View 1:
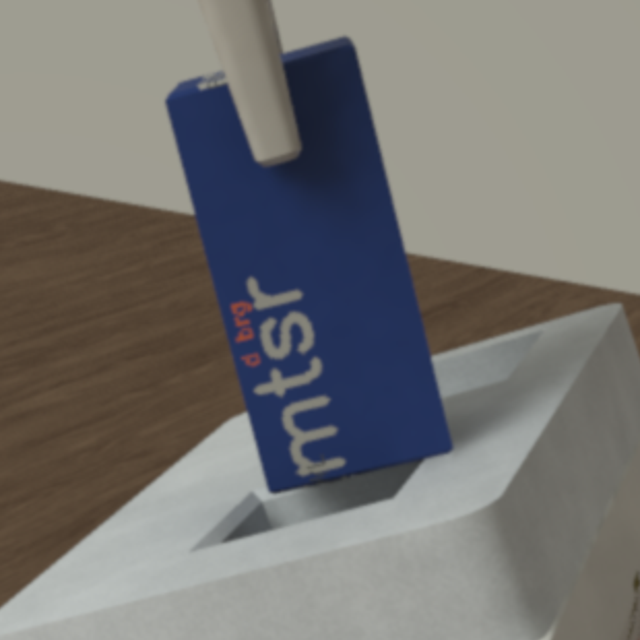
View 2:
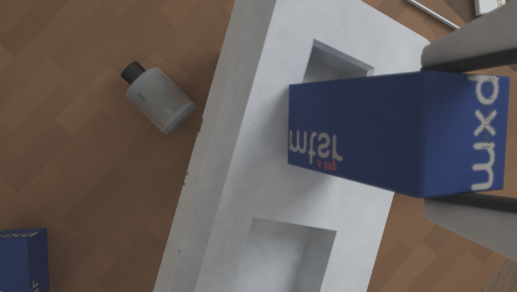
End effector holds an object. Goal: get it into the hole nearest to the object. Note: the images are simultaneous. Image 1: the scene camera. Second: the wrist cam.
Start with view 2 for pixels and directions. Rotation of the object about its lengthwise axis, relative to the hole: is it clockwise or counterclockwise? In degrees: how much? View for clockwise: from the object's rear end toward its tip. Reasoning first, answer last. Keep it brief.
Across its tip, its midline runs from (319, 159) to (321, 88)
Matched to the hole, that would run from (311, 158) to (329, 89)
So it's rolled about 15° counterclockwise
=> Counterclockwise, 15°

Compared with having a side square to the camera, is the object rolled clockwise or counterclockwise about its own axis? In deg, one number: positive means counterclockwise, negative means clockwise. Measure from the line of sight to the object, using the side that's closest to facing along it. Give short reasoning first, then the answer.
Across its tip, its midline runs from (319, 159) to (321, 88)
Square to the camera, that would run from (318, 159) to (323, 88)
So it's rolled about 4° counterclockwise
=> 4

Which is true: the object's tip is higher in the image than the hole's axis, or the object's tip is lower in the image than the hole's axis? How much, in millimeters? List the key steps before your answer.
Tip at (320, 124), hole at (334, 95)
Gap along the axis ≈ 2.4 mm
Pushed straight in, it lands at (317, 123)
Its miss has a component of 30.1 px down in the image
Scale that way ≈ 2.42 px/mm
Offset = 30.1 / 2.42 = 12.4 mm
=> Lower, 12.4 mm

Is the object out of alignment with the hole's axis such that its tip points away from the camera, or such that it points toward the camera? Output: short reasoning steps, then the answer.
Tip at (320, 124)
50 mm back along its center line: (414, 130)
If it were straight, that would be at (424, 141)
The difference has a component of 10.7 px toward the camera
At about 2.24 px/mm, that's 10.7 / 2.24 = 4.8 mm
Its rear end leans asin(4.8 / 50) = 6° that way, so its tip points away from the camera
=> Away

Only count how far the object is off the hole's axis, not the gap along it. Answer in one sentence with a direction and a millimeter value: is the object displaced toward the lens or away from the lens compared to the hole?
It is displaced 7.1 mm toward the lens.

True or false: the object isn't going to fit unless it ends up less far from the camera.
False

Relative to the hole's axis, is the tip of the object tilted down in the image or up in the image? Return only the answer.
Down

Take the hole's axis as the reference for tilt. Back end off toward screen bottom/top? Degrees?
Toward screen top, 3°
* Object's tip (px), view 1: (358, 452)
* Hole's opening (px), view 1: (317, 494)
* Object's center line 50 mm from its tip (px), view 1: (287, 170)
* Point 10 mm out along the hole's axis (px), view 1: (297, 438)
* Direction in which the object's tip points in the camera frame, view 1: [0.27, 0.94, 0.20]
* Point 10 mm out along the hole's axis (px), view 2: (350, 96)
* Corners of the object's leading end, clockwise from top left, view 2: (289, 86), (351, 89), (349, 158), (288, 161)
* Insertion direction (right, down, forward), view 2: [-0.49, -0.14, 0.86]
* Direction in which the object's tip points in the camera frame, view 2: [-0.41, -0.08, 0.91]
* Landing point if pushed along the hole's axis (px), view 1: (363, 465)

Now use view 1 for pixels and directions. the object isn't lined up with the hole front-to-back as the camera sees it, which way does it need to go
forward, toward the camera

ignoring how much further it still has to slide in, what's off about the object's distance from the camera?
it's too far
